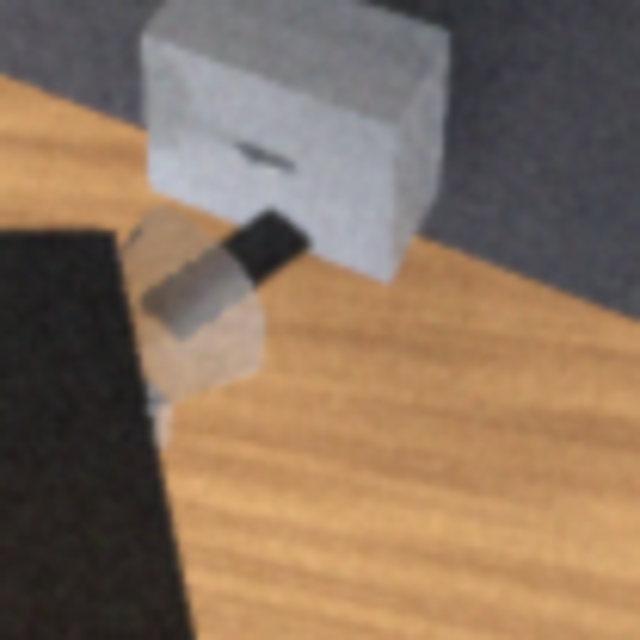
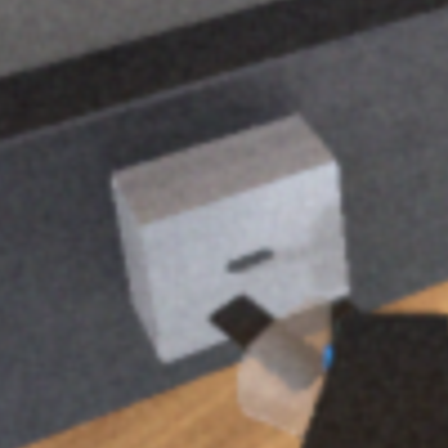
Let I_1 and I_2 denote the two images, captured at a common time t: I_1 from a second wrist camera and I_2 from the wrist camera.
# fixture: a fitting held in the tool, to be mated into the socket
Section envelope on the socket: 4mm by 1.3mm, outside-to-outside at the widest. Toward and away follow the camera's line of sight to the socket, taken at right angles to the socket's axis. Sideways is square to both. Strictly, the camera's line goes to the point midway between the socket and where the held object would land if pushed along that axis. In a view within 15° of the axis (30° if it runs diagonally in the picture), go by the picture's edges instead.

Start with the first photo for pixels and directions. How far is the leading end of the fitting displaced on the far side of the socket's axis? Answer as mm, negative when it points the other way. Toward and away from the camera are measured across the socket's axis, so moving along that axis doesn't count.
-1.4
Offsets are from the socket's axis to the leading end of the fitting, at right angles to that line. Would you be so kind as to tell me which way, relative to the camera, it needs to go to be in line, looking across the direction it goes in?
Away from the camera
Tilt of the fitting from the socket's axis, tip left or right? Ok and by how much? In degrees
Right, 20.3°
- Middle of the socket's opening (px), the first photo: [266, 160]
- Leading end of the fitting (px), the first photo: [290, 227]
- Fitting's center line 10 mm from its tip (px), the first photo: [162, 318]
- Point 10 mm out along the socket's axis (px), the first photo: [188, 286]
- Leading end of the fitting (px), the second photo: [226, 307]
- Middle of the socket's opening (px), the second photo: [250, 261]
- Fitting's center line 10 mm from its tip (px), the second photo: [314, 375]
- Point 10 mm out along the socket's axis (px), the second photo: [297, 334]
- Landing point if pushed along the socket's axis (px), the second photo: [209, 279]
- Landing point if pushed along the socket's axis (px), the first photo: [319, 177]
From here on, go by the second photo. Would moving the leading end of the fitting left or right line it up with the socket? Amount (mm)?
Right, 3.4 mm
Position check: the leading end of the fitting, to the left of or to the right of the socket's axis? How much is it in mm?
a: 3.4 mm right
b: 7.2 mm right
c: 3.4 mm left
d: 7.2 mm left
c
